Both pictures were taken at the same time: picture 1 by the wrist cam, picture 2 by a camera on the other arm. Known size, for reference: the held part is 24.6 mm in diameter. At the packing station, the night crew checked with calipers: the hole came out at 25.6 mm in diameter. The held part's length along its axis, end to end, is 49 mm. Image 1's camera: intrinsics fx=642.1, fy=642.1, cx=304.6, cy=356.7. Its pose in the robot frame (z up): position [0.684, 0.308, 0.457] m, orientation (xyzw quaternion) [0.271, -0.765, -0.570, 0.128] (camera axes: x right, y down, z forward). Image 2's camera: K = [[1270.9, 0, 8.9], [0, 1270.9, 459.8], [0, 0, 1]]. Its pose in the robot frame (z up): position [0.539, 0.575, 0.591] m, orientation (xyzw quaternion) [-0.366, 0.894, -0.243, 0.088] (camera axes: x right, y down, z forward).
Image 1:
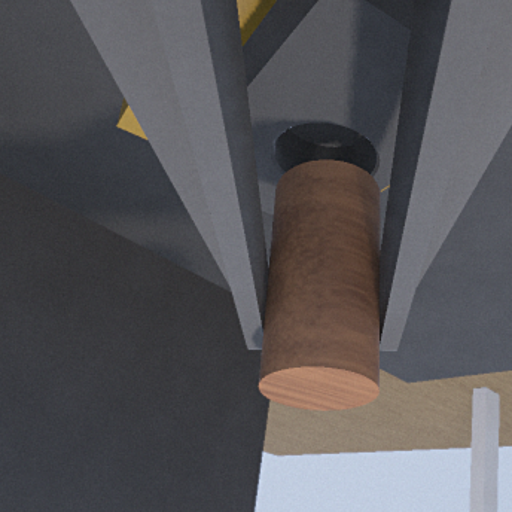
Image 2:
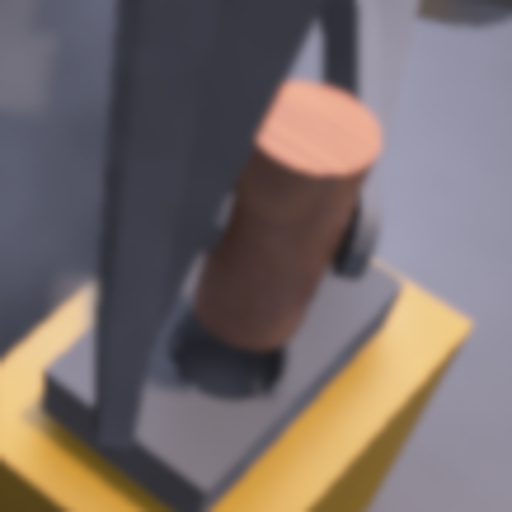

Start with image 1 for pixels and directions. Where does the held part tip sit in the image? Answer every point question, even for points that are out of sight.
[327, 195]
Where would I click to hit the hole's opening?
[324, 159]
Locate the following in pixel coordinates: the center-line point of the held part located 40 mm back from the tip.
[320, 350]
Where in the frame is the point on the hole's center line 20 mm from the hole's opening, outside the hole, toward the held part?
[315, 230]
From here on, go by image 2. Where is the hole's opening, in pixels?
[228, 349]
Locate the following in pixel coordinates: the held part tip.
[248, 305]
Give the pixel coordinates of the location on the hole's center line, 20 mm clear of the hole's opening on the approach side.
[244, 294]
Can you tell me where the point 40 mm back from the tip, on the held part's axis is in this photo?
[301, 164]
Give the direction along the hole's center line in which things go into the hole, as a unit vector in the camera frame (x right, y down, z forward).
[-0.02, 0.50, 0.87]
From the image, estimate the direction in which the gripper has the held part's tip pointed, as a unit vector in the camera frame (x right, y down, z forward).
[-0.10, 0.56, 0.82]
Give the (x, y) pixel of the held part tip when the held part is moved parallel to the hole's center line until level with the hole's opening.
[237, 338]
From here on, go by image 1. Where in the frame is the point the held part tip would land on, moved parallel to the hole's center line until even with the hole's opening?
[332, 151]
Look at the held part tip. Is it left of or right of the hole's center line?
right
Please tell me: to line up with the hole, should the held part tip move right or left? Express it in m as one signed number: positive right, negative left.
-0.0017
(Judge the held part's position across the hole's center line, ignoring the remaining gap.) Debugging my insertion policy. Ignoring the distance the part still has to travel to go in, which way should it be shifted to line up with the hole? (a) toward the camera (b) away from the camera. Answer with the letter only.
b
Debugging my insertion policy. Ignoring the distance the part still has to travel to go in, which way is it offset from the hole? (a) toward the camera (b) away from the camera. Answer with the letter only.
a
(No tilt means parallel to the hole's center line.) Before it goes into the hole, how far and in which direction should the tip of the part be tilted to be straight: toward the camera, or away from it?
5.4° toward the camera
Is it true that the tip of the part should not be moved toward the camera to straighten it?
No
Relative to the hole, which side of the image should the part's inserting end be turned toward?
Right
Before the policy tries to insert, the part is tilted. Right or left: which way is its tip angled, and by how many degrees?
Left, 3.4 degrees
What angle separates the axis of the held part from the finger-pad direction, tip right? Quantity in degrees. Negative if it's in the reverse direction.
1.8
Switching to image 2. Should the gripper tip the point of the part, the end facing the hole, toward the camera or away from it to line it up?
Away from it
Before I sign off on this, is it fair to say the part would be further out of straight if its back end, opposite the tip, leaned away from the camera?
Yes
